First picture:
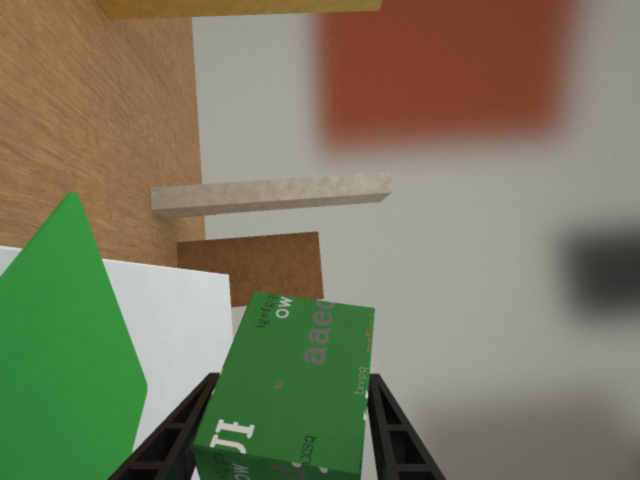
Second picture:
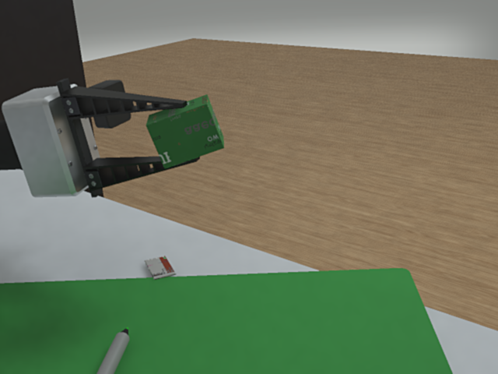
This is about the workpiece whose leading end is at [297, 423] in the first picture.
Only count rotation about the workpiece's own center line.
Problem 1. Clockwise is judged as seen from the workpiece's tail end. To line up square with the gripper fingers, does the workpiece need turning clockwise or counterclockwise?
counterclockwise

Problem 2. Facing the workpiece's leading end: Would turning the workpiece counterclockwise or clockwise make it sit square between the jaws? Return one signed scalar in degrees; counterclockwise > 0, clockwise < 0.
-8

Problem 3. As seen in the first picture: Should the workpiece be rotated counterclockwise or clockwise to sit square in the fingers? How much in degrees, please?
counterclockwise, 8 degrees
